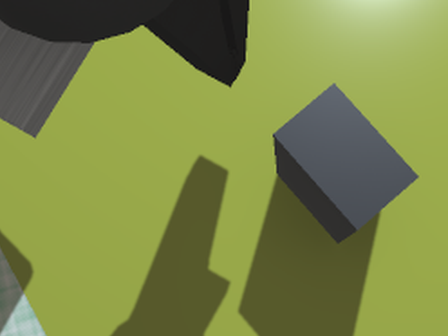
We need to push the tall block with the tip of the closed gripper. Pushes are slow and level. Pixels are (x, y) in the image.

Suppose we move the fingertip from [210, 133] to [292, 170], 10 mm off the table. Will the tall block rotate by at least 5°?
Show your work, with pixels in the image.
In the image, it goes mostly right.
The center of mass is at [336, 175]. Projected to the push's height, it's at [331, 186].
The push's line passes through the center of mass.
Pushing right, through the center of mass, slides it with almost no turn.
Answer: No
